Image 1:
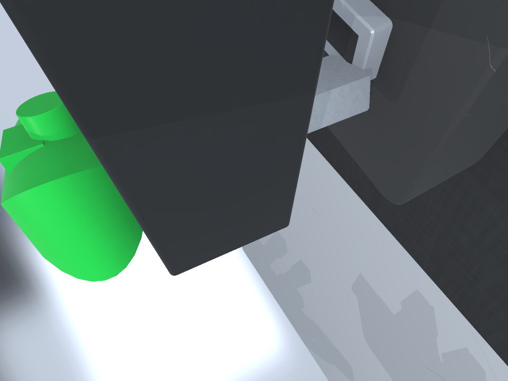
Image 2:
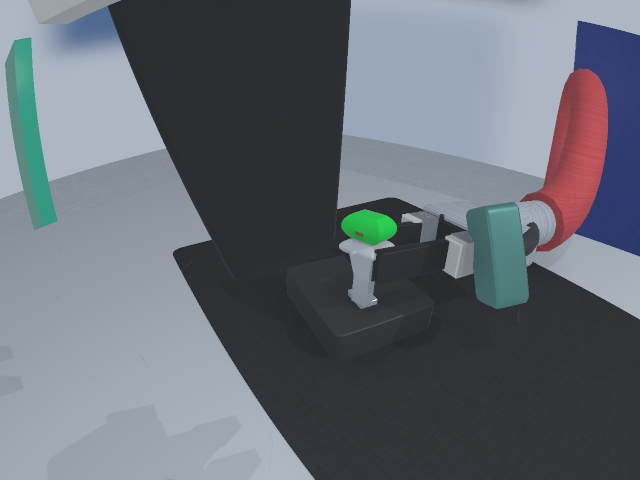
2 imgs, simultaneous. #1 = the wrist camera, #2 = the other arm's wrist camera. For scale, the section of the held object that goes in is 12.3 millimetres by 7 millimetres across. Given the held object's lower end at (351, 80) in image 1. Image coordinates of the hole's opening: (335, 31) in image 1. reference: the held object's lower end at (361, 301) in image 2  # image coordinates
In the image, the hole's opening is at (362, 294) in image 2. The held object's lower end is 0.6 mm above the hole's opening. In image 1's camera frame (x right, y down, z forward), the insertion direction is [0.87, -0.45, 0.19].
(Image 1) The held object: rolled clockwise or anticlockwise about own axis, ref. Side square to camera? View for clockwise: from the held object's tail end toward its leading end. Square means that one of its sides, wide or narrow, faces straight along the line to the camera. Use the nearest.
Clockwise
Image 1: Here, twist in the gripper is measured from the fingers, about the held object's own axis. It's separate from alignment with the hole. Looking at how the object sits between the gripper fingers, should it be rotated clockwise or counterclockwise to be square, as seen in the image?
Clockwise
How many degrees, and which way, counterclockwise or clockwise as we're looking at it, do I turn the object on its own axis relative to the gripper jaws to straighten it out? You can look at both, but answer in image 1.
22 degrees clockwise
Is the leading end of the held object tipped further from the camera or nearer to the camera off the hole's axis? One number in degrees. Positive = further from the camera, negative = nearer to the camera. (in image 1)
0
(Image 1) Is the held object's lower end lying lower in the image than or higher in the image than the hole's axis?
Lower
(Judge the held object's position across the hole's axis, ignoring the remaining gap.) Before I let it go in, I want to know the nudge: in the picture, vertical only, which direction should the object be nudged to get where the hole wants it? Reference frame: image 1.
Up
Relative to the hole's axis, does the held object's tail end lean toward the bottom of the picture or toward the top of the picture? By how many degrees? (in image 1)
Up, 5°
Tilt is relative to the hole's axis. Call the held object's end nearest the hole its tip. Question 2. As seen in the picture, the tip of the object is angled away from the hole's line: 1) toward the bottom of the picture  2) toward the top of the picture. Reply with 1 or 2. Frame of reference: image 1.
1
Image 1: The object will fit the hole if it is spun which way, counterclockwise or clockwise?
clockwise
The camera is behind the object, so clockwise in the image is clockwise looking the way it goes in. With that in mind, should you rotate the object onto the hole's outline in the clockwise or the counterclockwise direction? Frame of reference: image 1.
Rotate it in the clockwise direction.
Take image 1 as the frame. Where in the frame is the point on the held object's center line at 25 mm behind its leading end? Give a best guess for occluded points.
(234, 123)
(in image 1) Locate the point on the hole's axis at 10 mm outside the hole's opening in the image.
(290, 51)
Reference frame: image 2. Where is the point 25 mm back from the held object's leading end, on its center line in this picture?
(365, 268)
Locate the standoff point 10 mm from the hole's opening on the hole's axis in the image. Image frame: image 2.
(363, 282)
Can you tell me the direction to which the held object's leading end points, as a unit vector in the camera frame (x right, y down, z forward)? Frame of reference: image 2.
[-0.04, 0.92, 0.38]
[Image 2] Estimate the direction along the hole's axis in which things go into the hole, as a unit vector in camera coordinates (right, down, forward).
[-0.02, 0.89, 0.45]
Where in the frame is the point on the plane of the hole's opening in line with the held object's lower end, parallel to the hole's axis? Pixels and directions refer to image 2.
(361, 302)
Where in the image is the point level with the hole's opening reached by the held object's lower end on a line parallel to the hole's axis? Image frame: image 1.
(354, 79)
